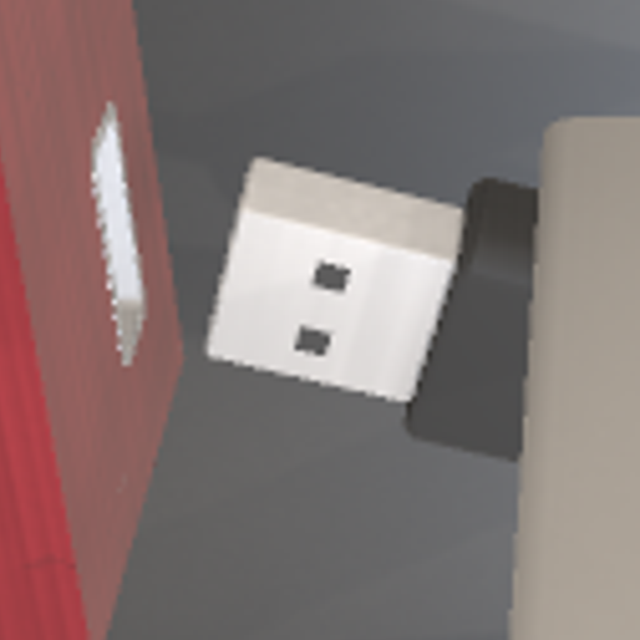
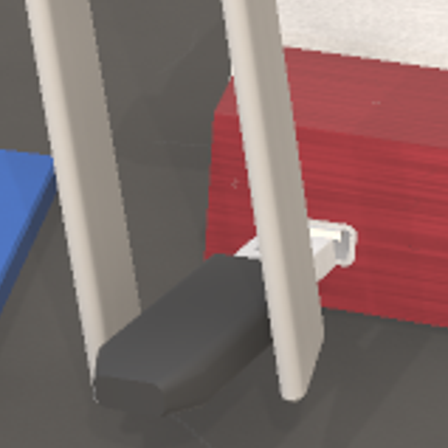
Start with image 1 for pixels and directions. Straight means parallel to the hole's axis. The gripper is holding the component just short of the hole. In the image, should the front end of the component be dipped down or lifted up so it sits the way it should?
down
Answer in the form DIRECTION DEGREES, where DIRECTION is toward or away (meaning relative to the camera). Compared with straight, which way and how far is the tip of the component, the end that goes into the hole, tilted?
toward 9
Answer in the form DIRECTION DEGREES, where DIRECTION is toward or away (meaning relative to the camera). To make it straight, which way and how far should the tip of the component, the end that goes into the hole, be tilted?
away 9
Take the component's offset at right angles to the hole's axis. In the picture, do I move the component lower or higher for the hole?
Move it higher in the picture.
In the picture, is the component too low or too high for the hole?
It's too low in the picture.
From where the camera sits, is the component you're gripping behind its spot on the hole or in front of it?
In front
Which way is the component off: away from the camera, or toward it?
toward
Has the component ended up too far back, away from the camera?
No
